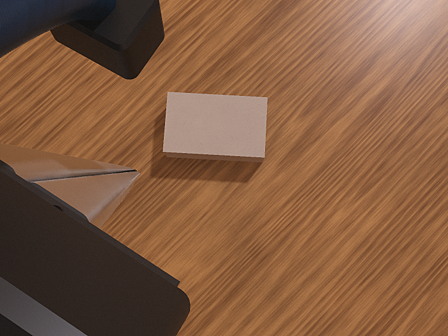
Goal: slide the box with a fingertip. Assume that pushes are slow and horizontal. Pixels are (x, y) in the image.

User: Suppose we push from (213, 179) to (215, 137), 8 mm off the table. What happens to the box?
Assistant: It slides along with almost no turn.
